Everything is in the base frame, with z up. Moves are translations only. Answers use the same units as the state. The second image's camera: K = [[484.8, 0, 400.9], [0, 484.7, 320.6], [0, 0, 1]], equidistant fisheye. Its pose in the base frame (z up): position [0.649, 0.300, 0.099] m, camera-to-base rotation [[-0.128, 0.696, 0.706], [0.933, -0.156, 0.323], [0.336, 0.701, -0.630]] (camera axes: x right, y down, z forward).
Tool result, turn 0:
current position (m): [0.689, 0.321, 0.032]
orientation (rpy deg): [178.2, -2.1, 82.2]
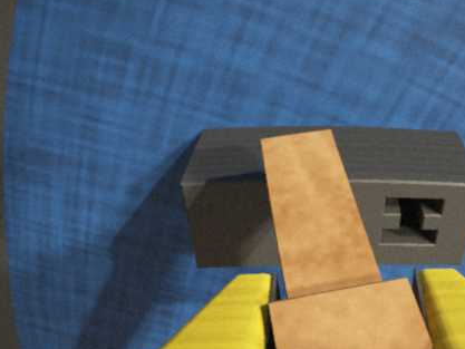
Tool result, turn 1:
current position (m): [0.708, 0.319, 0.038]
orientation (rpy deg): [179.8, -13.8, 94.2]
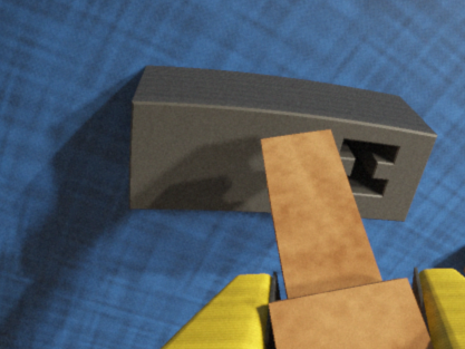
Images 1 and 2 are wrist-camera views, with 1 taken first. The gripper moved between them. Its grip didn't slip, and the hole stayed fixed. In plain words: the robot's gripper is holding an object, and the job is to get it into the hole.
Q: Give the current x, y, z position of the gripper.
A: [0.708, 0.319, 0.038]
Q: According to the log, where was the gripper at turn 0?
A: [0.689, 0.321, 0.032]
